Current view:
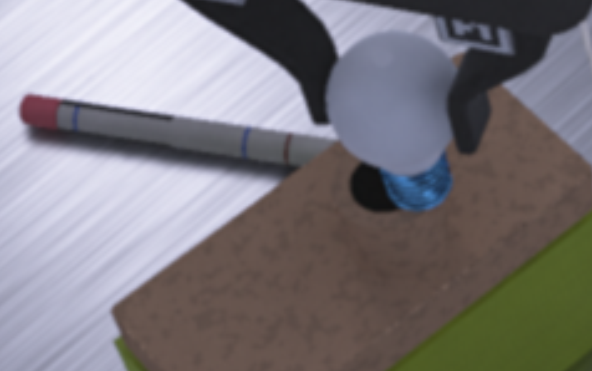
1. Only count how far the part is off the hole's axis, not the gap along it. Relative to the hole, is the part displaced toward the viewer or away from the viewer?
Toward the viewer
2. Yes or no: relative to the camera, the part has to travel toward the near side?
No
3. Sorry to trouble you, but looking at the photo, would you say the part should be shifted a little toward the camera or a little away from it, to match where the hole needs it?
away
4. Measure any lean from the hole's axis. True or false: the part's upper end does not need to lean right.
false
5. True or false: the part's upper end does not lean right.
true
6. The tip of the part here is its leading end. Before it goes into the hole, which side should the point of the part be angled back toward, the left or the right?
It should be angled back toward the left.
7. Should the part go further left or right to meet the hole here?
left
